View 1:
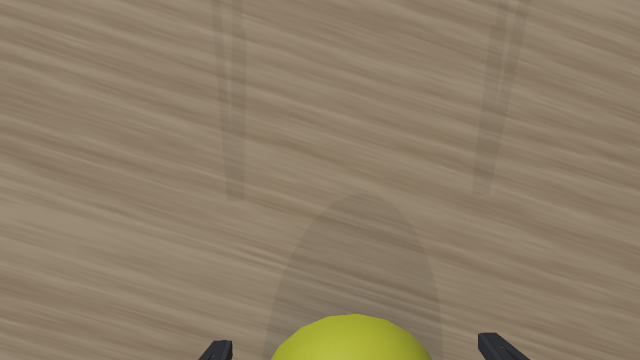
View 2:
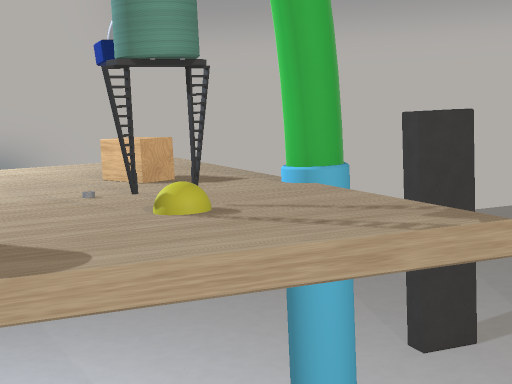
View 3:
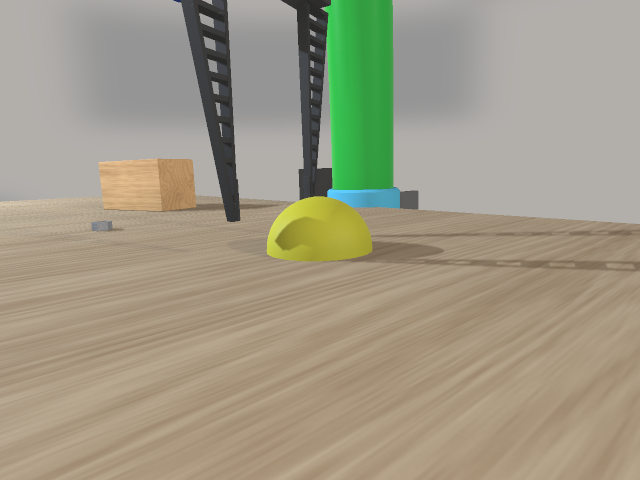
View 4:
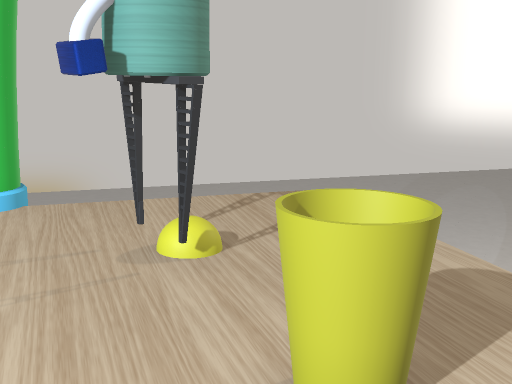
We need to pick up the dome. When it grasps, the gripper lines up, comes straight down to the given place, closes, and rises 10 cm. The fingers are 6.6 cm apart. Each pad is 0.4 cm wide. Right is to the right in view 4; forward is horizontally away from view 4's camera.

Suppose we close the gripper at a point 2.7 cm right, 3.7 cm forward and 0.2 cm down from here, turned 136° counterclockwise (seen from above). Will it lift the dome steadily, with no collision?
No.
